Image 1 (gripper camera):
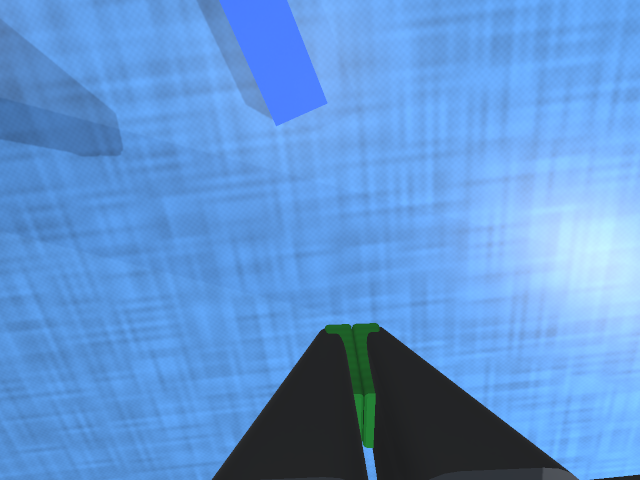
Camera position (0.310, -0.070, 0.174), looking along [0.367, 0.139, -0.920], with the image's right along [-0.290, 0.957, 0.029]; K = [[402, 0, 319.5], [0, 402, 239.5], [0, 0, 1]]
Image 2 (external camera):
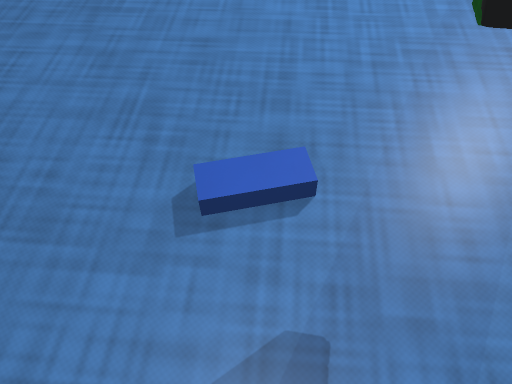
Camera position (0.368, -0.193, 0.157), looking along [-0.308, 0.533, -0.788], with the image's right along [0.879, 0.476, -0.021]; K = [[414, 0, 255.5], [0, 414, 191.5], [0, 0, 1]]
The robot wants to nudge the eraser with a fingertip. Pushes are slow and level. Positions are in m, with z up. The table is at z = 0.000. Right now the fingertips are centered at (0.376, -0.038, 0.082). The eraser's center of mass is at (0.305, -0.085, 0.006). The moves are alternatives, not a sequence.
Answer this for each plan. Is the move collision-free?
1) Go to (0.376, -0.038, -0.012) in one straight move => No
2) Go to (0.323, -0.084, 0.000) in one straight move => No
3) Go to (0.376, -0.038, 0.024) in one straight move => Yes
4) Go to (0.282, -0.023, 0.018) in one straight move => Yes
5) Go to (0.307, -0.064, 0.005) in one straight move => No
